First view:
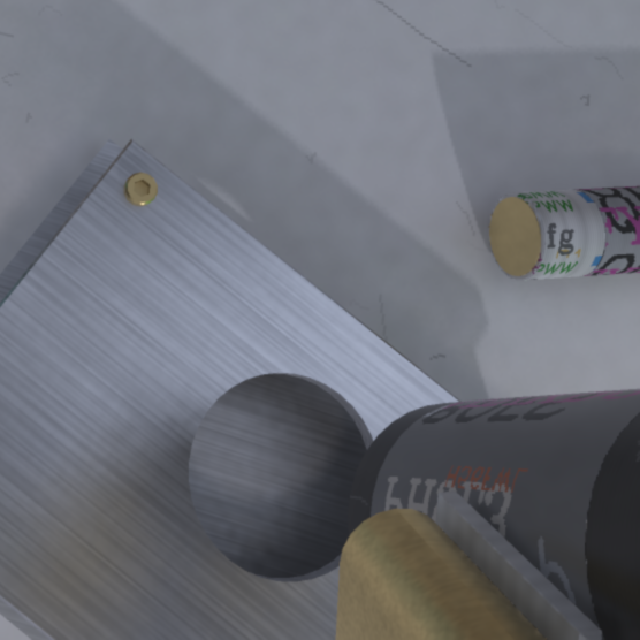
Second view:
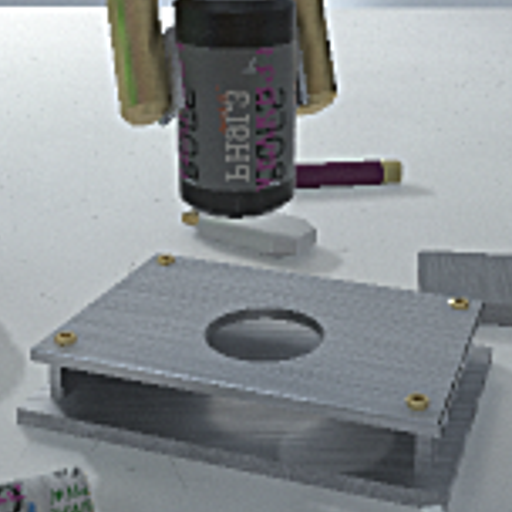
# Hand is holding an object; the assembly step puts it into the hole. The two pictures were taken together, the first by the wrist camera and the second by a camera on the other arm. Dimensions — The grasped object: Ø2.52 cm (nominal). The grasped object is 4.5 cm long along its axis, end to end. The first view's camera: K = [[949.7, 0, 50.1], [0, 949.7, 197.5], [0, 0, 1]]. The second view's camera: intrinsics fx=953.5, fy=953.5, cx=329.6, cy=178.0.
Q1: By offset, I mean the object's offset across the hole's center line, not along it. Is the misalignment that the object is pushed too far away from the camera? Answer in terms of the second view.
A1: Yes
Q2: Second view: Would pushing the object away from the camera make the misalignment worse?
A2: Yes
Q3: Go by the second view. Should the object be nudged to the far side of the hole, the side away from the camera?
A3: No
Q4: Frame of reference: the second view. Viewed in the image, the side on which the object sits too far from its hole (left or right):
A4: Left
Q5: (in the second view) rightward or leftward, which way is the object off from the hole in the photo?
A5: leftward
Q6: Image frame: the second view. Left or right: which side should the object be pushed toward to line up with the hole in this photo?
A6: right
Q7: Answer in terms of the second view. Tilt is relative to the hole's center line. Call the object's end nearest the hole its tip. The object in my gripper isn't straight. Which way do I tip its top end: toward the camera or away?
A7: Away from the camera.
